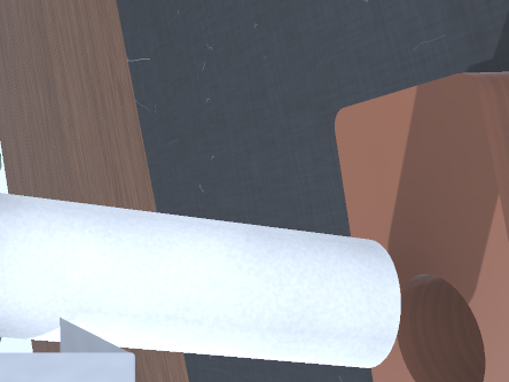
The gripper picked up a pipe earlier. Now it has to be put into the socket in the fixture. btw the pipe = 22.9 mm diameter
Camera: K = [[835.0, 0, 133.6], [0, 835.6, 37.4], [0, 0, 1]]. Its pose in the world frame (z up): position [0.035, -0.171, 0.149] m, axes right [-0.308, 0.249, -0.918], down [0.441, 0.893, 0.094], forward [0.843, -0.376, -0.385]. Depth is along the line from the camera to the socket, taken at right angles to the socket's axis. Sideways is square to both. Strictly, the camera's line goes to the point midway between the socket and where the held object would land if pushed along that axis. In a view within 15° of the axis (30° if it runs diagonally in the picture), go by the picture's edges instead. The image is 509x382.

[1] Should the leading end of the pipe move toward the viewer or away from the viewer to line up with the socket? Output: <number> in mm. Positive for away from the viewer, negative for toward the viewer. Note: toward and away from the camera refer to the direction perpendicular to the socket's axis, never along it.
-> -3
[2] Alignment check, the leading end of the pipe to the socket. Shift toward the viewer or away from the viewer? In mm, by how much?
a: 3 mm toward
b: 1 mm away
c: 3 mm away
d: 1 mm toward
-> a
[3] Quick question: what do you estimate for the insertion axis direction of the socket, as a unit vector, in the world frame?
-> [0.02, 0.09, -1.00]
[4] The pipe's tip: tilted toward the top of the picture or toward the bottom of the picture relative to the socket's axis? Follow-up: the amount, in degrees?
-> down, 12°
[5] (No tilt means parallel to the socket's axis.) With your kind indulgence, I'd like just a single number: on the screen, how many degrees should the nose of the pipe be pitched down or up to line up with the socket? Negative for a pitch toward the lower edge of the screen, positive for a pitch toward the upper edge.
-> +12°
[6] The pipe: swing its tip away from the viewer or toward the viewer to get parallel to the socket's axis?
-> away
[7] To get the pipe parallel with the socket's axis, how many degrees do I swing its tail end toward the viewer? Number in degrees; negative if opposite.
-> 3
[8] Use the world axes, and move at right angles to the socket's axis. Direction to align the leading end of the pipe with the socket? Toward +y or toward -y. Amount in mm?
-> +y, 9 mm
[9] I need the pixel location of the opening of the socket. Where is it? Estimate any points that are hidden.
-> (437, 339)
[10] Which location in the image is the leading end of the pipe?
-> (365, 302)
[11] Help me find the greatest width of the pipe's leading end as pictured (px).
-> 128 px
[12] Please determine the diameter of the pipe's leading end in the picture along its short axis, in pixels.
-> 65 px
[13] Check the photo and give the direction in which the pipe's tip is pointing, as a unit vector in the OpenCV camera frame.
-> [0.96, 0.17, 0.24]
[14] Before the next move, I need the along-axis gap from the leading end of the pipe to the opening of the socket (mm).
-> 11 mm
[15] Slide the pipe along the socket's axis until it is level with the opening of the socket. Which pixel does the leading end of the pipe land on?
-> (414, 295)
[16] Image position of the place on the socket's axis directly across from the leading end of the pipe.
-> (387, 348)
